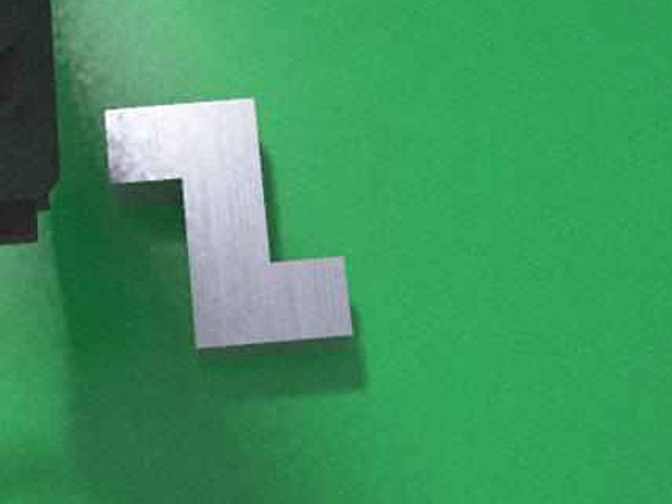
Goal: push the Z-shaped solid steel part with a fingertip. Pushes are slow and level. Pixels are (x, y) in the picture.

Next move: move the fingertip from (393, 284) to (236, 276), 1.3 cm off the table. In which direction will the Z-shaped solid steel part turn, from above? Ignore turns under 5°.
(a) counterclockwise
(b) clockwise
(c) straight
b
